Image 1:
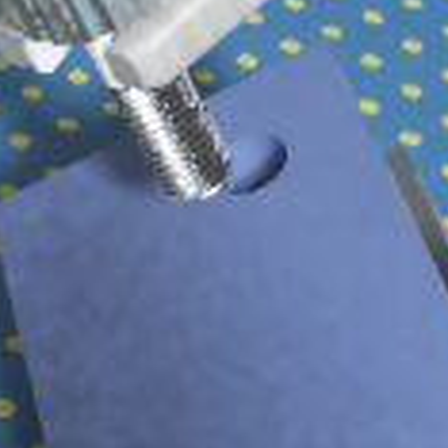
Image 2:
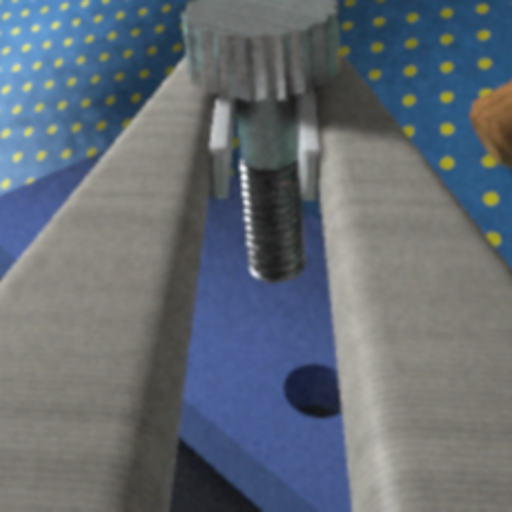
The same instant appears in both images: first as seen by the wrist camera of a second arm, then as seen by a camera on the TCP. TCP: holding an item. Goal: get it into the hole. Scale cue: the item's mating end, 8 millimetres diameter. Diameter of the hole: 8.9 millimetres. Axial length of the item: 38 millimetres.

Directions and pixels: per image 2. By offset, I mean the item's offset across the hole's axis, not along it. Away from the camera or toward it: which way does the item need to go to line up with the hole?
toward

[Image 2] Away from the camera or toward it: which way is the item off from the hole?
away

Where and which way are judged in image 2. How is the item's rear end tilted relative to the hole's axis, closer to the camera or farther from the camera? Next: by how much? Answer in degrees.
Closer, 3°

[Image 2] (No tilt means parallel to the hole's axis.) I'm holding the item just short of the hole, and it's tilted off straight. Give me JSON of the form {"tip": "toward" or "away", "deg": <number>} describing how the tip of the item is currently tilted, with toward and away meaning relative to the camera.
{"tip": "away", "deg": 3}

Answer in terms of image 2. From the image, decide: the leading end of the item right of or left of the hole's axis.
Left

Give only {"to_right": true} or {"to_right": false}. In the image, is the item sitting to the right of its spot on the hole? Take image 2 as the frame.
{"to_right": false}

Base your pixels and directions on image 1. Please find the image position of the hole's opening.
[249, 164]

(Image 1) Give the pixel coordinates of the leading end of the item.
[197, 175]

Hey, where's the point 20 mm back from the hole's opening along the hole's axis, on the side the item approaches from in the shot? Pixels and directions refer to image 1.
[173, 44]

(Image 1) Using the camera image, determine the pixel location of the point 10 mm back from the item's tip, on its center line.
[165, 112]

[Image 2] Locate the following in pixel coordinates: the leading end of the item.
[277, 266]

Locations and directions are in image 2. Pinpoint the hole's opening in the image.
[317, 390]

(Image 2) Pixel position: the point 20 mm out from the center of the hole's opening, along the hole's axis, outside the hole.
[322, 255]

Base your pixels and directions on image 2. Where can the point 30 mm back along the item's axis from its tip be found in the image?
[263, 66]

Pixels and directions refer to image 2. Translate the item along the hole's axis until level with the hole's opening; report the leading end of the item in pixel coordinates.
[276, 333]

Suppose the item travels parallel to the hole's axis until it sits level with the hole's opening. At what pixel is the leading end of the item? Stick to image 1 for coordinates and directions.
[240, 240]

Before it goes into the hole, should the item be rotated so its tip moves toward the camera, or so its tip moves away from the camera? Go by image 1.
It should be rotated so its tip moves toward the camera.

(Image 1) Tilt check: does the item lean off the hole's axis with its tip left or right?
Left
